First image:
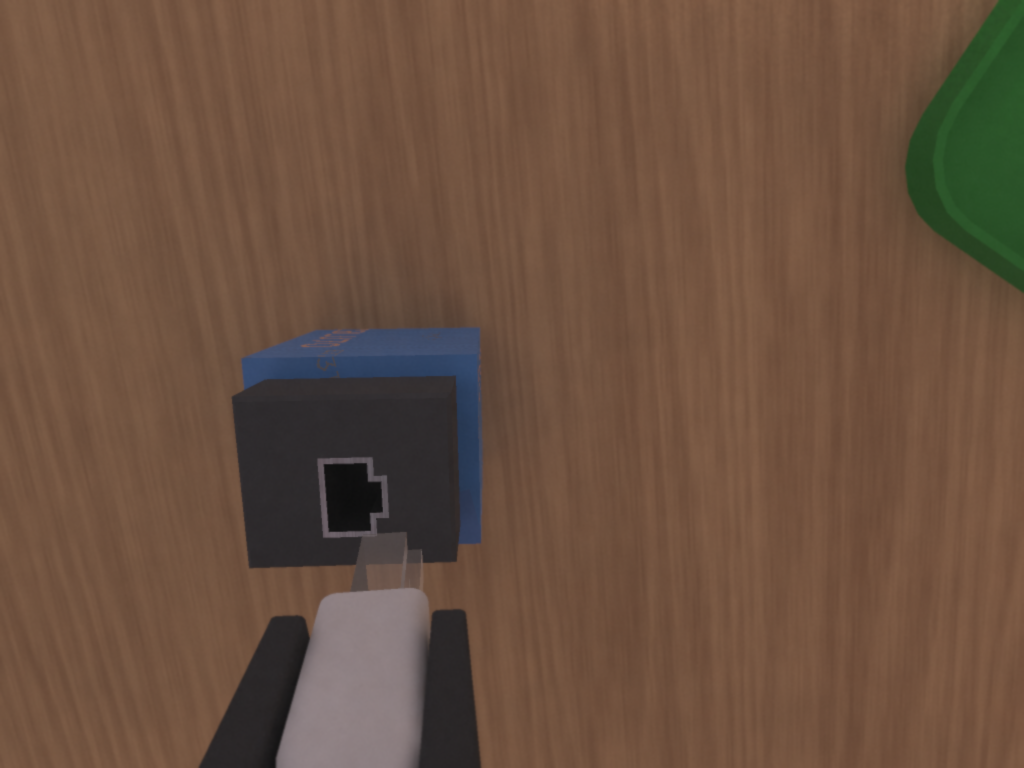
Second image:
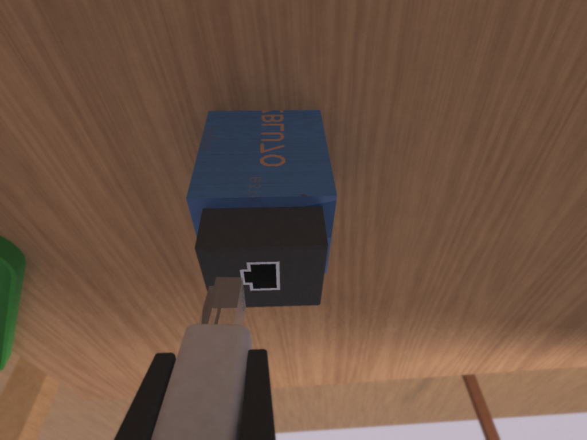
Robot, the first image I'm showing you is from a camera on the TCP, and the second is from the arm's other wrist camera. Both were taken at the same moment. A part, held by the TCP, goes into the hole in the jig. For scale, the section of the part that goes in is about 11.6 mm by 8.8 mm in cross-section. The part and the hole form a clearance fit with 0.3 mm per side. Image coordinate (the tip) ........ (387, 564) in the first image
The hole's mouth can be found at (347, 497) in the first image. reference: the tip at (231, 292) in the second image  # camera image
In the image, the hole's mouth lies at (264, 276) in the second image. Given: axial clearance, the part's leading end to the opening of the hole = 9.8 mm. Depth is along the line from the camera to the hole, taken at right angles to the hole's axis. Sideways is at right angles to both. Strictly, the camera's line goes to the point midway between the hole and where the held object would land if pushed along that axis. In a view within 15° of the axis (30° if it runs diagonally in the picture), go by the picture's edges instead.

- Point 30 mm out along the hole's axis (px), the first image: (292, 589)
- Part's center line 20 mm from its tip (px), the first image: (373, 661)
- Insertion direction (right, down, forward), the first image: [-0.04, -0.19, 0.98]
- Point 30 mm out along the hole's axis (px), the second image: (262, 381)
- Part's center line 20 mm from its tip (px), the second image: (216, 363)
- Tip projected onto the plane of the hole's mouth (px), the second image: (234, 262)
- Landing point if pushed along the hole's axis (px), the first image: (396, 536)
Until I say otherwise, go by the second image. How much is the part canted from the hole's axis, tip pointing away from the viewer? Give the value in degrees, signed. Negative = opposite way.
+8
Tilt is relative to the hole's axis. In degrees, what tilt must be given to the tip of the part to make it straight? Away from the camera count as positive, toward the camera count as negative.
-8°
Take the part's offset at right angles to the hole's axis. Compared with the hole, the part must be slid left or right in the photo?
Right
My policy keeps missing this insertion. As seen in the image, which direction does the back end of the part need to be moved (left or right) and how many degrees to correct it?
Right, 5 degrees
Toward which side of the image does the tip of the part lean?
Right
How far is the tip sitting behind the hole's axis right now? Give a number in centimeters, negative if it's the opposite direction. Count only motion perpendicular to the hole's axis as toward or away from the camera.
-0.6
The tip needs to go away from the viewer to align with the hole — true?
Yes
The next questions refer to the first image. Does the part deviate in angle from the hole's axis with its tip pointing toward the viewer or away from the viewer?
Toward
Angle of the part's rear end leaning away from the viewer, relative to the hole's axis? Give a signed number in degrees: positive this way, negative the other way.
+6
